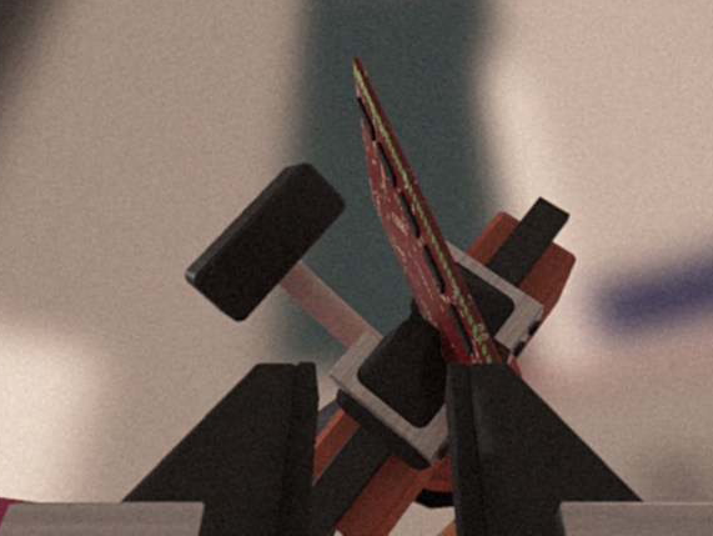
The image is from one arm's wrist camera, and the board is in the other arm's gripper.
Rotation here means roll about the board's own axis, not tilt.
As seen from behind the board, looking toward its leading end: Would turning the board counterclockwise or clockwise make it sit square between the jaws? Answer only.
Clockwise
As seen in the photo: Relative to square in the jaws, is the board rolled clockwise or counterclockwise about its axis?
Clockwise
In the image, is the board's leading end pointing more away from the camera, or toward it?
Toward
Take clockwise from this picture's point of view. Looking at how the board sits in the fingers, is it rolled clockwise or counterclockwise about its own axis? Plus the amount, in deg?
30.3° clockwise
